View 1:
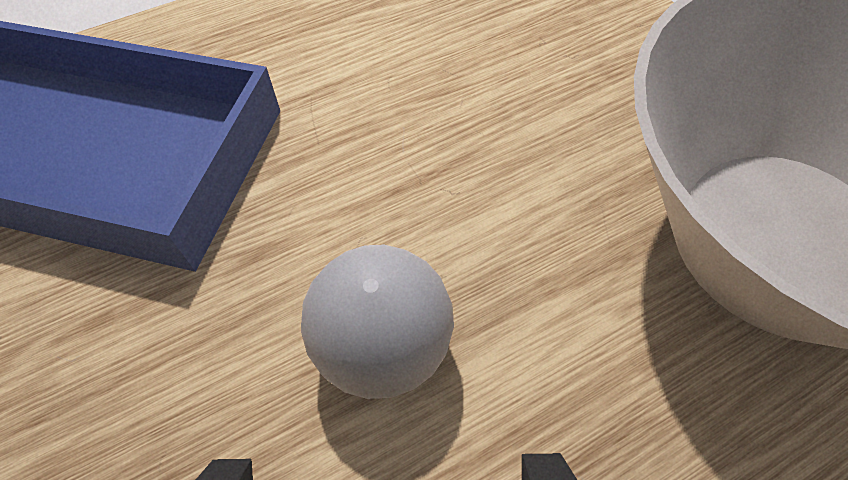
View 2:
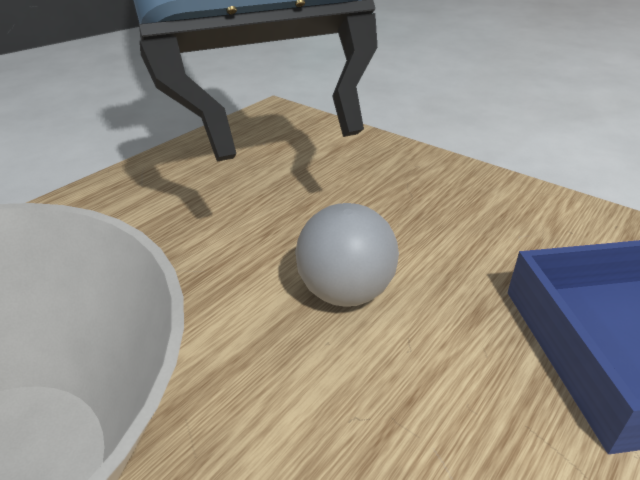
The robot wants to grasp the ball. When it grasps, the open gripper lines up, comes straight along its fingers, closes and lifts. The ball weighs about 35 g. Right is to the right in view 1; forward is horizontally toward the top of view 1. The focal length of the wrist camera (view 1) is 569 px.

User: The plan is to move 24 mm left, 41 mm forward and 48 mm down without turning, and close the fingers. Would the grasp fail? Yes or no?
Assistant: Yes

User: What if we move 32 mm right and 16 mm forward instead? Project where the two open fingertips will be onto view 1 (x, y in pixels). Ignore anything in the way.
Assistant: (399, 407) and (652, 402)
